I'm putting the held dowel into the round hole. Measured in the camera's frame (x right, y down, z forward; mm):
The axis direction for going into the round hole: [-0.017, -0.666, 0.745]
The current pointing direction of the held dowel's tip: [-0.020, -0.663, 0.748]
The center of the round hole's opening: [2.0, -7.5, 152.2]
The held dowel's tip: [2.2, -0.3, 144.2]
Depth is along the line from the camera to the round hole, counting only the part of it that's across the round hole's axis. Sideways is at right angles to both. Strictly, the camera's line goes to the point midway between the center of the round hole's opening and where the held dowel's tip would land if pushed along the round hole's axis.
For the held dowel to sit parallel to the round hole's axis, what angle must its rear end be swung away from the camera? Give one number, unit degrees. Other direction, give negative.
0

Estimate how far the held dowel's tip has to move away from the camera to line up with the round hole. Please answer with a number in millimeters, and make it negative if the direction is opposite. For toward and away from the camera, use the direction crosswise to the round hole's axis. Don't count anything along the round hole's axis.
0

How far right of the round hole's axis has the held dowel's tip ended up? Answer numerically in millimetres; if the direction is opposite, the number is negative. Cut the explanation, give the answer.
0
